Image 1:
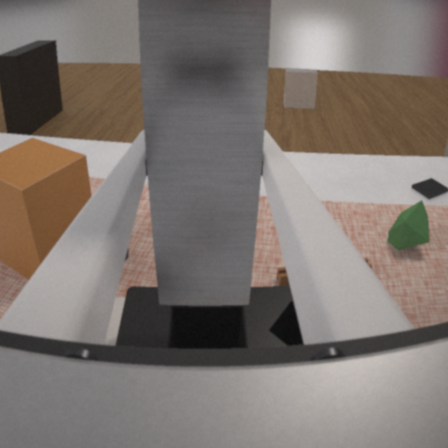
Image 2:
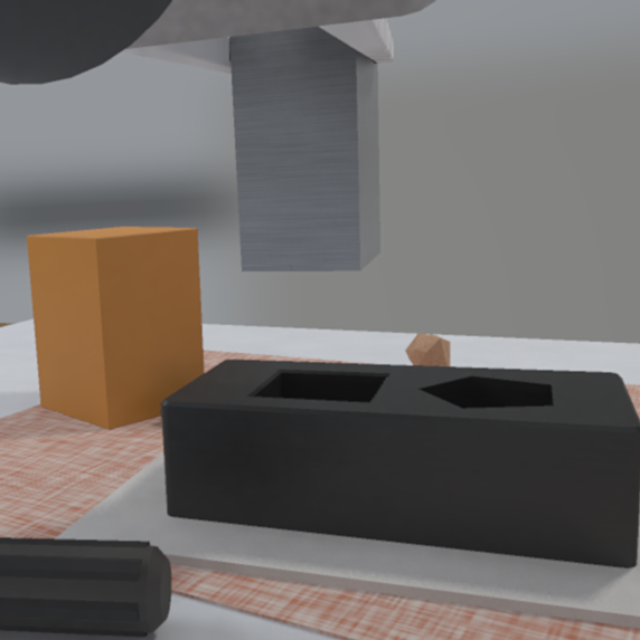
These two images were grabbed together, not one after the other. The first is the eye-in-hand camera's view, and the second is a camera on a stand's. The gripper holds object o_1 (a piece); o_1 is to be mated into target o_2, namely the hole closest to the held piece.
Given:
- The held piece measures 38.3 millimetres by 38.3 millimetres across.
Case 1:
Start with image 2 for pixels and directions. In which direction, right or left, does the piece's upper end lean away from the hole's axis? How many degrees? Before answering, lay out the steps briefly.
Lower end at [313, 261]
50 mm back along its center line: [308, 108]
If it were straight, that would be at [310, 108]
The difference has a component of 1.6 px left
At about 3.13 px/mm, that's 1.6 / 3.13 = 0.5 mm
Its upper end leans asin(0.5 / 50) = 1° that way, so its lower end points right
Answer: Left, 1°

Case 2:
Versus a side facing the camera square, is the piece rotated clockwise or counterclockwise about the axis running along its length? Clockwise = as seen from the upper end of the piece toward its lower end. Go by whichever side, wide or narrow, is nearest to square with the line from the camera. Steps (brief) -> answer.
Across its lower end, its midline runs from [258, 262] to [371, 261]
Square to the camera, that would run from [256, 264] to [371, 259]
So it's rolled about 13° clockwise
Answer: Clockwise

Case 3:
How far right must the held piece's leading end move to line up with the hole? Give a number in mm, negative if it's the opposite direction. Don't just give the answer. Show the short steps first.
Lower end at [313, 261], hole at [321, 384]
Gap along the axis ≈ 42.2 mm
Pushed straight in, it lands at [316, 383]
Its miss has a component of 4.9 px left
Scale that way ≈ 2.95 px/mm
Offset = 4.9 / 2.95 = 1.7 mm
Answer: 1.7

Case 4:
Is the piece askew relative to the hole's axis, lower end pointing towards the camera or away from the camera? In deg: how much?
Away, 3°

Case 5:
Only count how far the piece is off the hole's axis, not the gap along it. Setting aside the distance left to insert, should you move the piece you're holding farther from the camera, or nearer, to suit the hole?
Nearer

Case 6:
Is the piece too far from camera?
Yes
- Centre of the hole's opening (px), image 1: [207, 332]
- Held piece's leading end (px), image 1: [204, 274]
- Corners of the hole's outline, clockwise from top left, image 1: [173, 305], [242, 305], [247, 359], [168, 360]
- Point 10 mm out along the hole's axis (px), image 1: [207, 320]
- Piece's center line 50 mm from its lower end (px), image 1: [204, 185]
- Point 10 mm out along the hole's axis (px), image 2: [320, 356]
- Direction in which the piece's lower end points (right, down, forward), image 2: [0.07, 0.97, 0.23]
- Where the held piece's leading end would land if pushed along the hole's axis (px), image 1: [204, 331]

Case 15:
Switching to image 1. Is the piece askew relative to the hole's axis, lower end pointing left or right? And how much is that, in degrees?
0°

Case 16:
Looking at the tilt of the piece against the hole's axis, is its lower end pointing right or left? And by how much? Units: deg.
0°

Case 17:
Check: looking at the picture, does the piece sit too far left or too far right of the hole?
Too far left

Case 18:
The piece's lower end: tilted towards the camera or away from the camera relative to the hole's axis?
Away
